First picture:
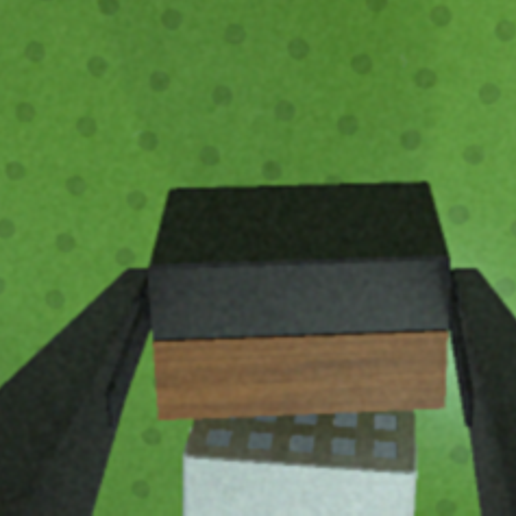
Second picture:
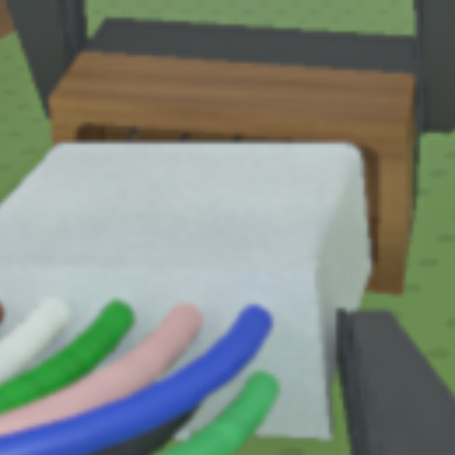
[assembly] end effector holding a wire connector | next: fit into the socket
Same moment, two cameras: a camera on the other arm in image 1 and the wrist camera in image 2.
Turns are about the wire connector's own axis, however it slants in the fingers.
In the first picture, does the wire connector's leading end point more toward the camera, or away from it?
toward
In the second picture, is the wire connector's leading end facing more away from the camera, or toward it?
away
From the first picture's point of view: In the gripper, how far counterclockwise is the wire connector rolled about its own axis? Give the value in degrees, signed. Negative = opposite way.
-5.1
